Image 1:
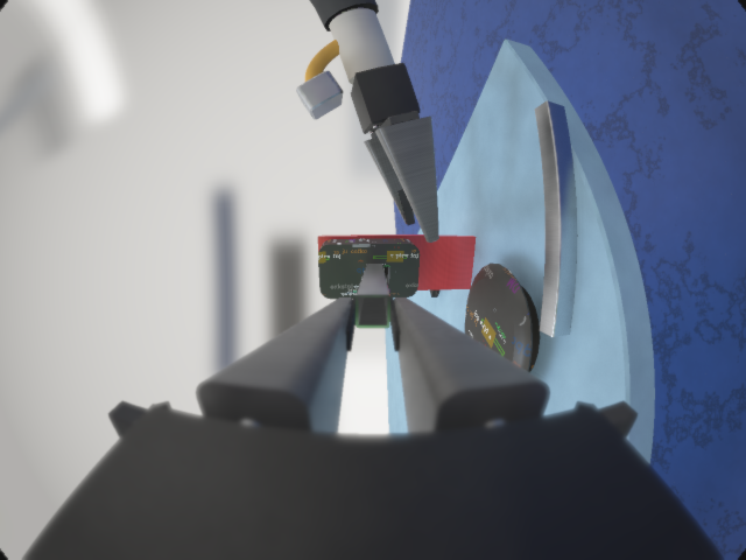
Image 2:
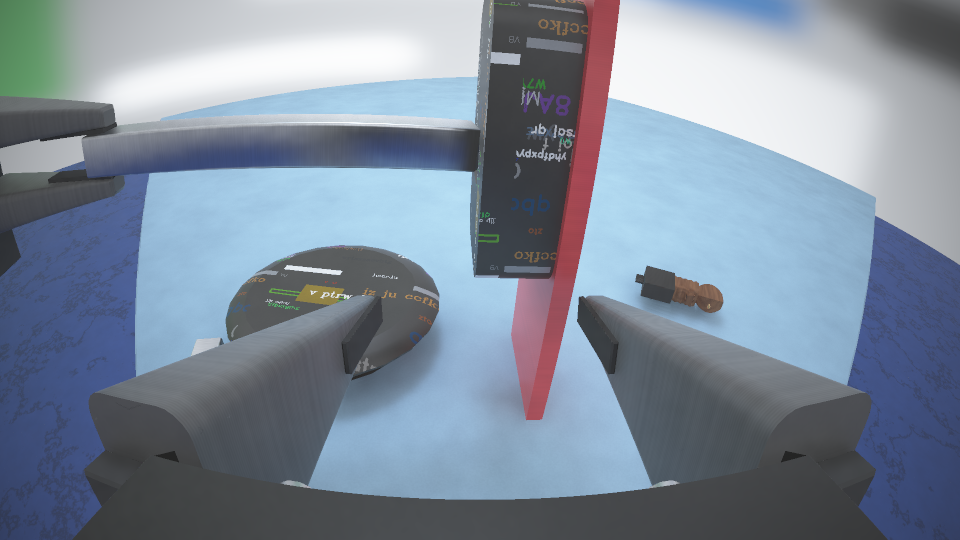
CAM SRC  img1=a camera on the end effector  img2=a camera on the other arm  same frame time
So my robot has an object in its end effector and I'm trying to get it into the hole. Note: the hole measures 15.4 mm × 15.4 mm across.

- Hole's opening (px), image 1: [379, 276]
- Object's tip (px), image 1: [374, 272]
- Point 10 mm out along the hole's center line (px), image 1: [380, 279]
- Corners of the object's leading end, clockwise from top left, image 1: [366, 263], [383, 263], [383, 280], [366, 280]
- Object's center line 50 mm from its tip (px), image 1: [374, 280]
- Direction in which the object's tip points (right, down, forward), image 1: [0.01, -0.15, 0.99]
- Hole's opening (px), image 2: [476, 155]
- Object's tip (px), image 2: [472, 145]
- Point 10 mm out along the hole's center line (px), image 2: [448, 154]
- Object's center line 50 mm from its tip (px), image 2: [324, 139]
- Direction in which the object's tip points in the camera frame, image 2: [0.96, -0.01, 0.27]
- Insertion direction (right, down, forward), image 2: [1.00, 0.02, 0.08]
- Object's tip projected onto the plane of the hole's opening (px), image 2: [478, 145]
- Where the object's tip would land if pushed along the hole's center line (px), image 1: [374, 271]

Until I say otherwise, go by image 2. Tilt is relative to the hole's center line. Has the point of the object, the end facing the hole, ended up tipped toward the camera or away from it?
Away from it

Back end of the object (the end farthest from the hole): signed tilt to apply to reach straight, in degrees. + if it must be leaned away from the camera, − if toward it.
11°

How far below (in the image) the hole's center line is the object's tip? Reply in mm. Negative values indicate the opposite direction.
-3.3

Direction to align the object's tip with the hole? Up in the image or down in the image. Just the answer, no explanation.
Down

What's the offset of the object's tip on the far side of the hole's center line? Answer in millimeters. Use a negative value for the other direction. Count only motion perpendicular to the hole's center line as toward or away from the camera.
-5.8

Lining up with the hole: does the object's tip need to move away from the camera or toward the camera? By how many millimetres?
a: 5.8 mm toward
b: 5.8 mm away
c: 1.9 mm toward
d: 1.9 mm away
b

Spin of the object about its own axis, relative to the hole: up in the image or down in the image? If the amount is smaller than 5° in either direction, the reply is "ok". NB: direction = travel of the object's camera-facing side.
ok

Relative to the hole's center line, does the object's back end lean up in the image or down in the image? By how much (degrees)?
Up, 2°

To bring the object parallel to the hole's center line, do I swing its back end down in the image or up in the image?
Down

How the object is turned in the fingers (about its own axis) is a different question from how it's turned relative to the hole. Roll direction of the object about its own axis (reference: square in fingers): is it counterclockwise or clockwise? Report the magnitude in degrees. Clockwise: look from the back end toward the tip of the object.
0°

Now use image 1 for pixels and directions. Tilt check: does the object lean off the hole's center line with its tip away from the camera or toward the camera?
Away

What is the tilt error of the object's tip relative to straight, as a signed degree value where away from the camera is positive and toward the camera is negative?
+11°
